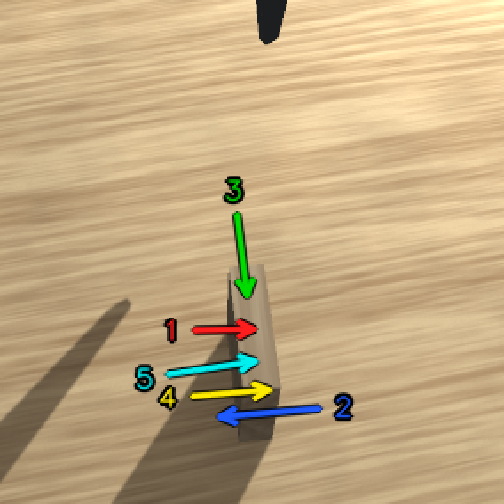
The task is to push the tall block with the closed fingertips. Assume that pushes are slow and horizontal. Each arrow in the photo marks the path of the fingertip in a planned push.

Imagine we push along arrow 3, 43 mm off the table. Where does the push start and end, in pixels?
From [237, 215] to [247, 295]

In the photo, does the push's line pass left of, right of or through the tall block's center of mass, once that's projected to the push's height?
Through it

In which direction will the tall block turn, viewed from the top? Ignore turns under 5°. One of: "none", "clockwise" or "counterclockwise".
none
